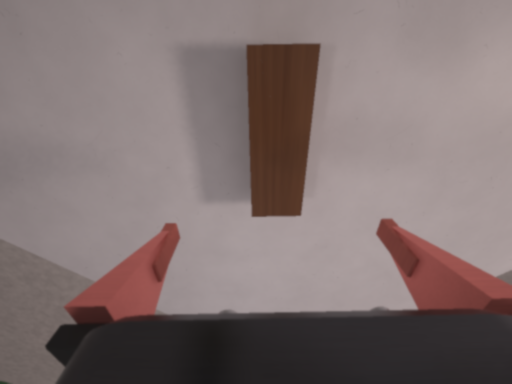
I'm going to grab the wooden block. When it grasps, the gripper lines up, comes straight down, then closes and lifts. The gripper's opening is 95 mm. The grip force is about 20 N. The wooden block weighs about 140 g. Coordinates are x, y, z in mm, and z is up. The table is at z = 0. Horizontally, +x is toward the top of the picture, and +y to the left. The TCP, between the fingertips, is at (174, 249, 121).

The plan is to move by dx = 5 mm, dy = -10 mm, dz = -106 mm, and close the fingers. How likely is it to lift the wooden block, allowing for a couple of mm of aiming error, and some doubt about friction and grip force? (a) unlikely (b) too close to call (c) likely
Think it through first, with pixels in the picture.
Open fingertips: (224, 148) and (330, 145)
Their height above the table: 16 mm
Way in: clear.
The fingers overlap it by 19 mm from their tips.
Width at the pads: 47 mm
Once gripped, the pads press on it head-on.
Weight: about 140 g
Center of mass: (277, 141), 6 mm horizontally from the middle of where it's gripped
The pads can hold that.
Answer: c

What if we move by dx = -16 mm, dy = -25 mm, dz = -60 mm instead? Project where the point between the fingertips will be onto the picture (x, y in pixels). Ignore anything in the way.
(302, 193)

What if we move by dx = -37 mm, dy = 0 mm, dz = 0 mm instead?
(274, 279)

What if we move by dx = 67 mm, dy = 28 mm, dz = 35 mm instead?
(158, 62)
